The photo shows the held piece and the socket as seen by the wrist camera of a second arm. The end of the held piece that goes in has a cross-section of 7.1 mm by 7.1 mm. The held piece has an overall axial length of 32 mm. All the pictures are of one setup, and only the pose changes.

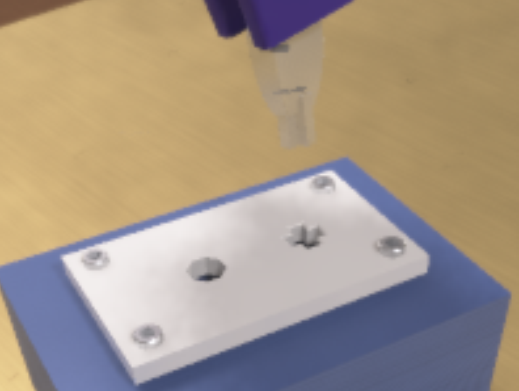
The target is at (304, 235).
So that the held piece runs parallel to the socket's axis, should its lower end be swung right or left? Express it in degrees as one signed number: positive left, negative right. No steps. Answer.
6

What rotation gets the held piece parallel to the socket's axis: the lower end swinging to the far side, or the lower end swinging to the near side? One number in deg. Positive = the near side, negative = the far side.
-11
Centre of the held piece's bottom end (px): (298, 142)

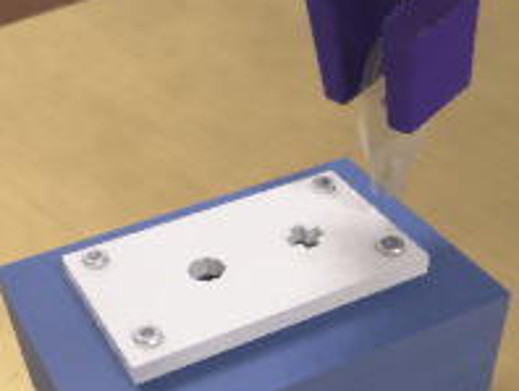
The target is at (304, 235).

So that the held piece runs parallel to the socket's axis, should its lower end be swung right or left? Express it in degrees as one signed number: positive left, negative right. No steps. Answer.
0

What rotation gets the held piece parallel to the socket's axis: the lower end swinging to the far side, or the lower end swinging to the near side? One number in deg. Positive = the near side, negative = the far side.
0
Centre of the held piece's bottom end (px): (388, 191)

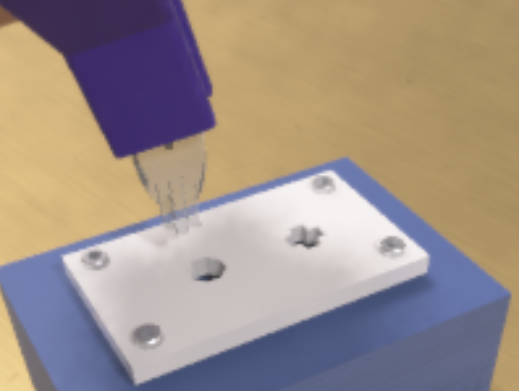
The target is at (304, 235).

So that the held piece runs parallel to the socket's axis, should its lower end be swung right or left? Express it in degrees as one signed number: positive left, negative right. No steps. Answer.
2

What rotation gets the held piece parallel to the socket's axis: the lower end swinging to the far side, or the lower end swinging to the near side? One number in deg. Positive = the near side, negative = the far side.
0
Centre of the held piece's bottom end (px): (182, 224)

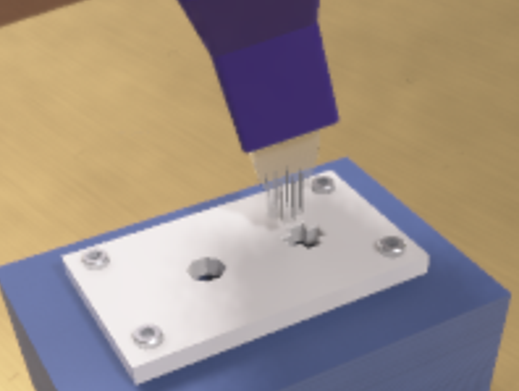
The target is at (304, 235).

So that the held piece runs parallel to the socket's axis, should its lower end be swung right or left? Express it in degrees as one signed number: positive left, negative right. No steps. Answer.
0

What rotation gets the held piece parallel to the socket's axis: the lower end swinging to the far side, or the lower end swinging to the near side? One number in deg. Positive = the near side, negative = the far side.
0
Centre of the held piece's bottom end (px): (284, 214)

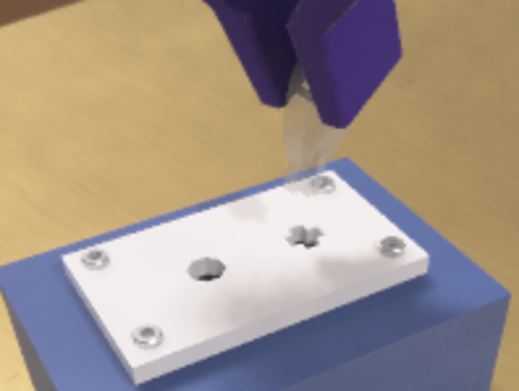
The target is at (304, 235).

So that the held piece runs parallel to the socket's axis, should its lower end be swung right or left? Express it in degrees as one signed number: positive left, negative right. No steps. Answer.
-13

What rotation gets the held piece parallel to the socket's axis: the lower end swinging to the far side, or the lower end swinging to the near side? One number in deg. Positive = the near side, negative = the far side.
-1
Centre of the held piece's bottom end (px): (300, 187)

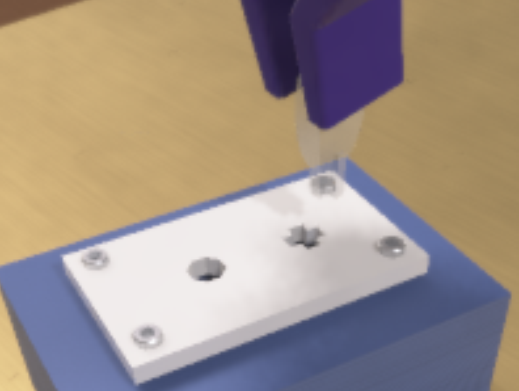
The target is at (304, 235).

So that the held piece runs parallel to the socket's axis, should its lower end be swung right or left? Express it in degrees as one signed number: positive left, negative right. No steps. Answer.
-2

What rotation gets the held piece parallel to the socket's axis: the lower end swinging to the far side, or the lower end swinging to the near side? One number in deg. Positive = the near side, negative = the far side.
0
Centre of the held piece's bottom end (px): (326, 190)

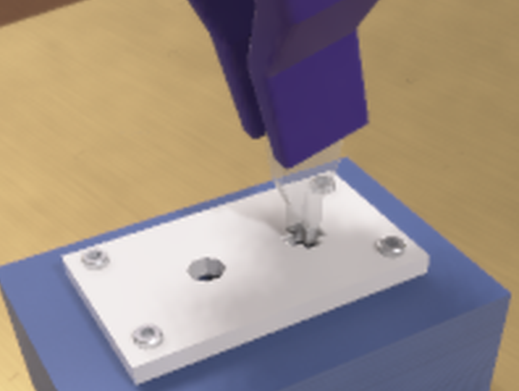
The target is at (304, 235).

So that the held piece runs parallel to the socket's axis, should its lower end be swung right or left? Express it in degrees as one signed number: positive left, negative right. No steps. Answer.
0

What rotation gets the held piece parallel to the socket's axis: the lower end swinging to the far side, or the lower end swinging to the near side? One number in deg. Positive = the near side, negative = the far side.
0
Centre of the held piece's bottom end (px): (304, 224)

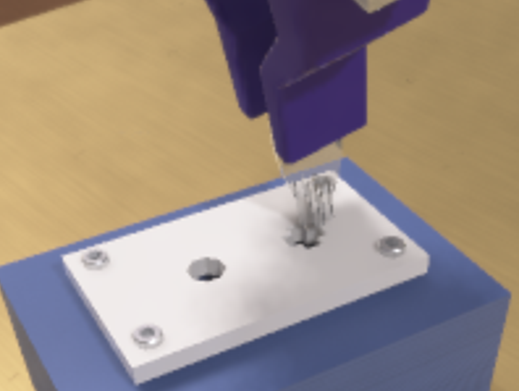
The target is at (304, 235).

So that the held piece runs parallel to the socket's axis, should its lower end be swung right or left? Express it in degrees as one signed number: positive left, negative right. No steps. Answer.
7

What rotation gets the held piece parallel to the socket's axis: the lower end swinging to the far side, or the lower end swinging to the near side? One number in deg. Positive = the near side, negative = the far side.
-11
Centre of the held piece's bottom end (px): (316, 220)
